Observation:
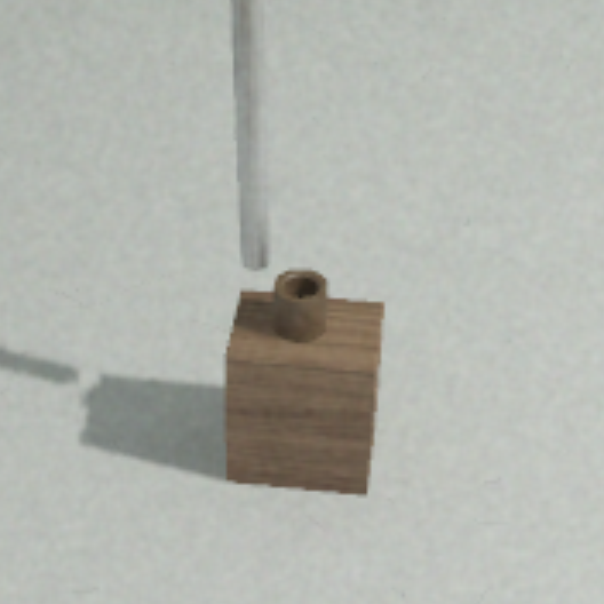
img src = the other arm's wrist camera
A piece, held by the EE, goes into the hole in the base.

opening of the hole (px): x=301, y=285
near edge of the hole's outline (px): x=301, y=296
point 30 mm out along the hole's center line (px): x=304, y=167
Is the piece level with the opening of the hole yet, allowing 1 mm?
yes
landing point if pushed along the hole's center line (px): x=256, y=262
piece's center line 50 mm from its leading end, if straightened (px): x=258, y=59
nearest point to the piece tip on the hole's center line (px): x=301, y=284
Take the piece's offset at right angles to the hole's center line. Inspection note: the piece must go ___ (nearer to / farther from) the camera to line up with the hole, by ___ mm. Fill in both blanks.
Nearer to, 7.8 mm
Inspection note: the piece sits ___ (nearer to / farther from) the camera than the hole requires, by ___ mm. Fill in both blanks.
Farther from, 7.8 mm
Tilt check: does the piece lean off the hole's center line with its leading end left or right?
right
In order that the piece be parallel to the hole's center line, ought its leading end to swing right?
no
